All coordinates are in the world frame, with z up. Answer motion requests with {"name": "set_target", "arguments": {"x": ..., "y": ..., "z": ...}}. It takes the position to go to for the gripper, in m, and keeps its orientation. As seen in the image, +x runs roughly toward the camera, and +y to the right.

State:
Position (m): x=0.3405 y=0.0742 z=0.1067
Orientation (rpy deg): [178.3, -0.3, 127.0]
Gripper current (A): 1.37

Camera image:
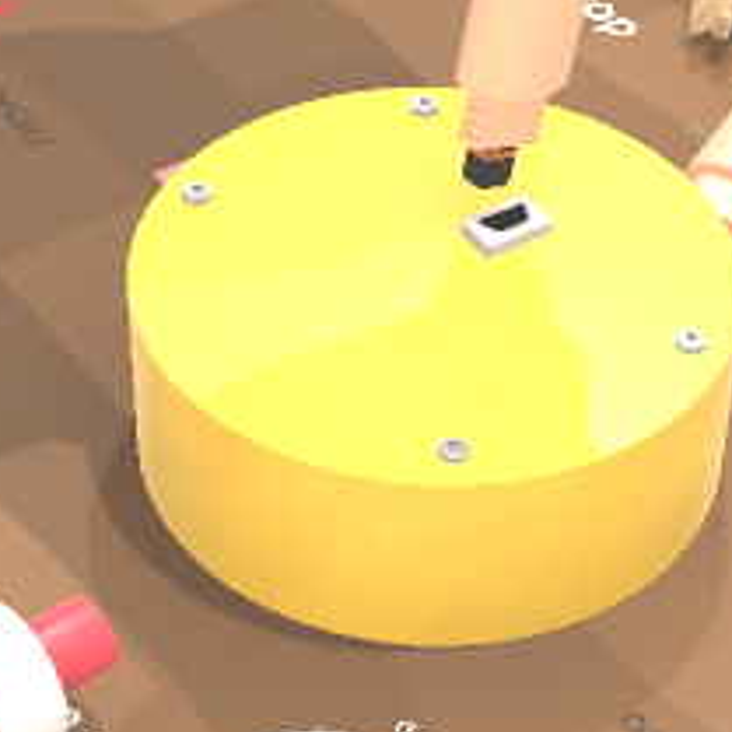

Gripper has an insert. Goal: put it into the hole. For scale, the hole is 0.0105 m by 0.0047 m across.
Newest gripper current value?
1.37 A
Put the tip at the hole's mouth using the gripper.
{"name": "set_target", "arguments": {"x": 0.3440, "y": 0.0780, "z": 0.1008}}
